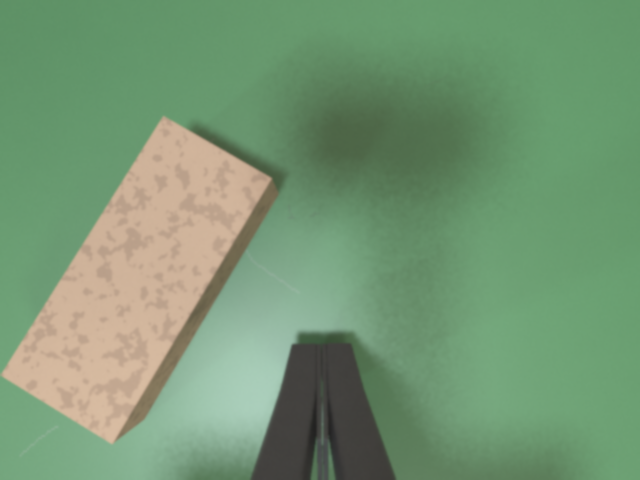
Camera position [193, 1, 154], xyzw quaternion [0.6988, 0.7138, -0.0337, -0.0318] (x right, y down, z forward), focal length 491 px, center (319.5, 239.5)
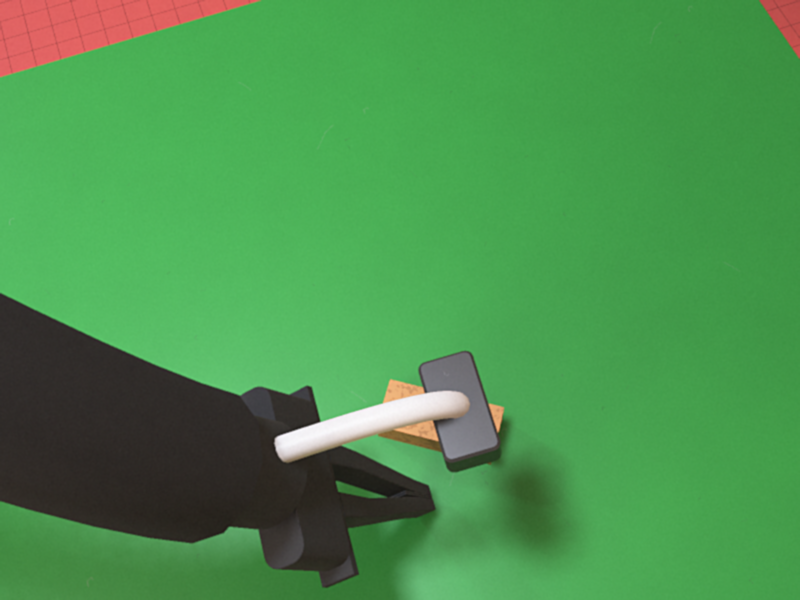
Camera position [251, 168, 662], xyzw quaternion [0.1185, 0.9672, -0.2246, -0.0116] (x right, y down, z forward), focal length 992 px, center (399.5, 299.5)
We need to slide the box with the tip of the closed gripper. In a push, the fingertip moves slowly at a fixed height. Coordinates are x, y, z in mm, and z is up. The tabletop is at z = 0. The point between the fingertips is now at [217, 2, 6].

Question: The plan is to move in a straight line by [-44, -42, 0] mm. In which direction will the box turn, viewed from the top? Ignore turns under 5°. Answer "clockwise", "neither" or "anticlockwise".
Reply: anticlockwise

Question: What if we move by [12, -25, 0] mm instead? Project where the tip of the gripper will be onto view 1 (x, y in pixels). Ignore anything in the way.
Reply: [233, 404]

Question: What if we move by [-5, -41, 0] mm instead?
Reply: [184, 343]

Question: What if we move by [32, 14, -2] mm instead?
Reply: [366, 478]

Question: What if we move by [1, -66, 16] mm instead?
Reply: [70, 373]

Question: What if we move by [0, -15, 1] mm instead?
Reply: [270, 365]
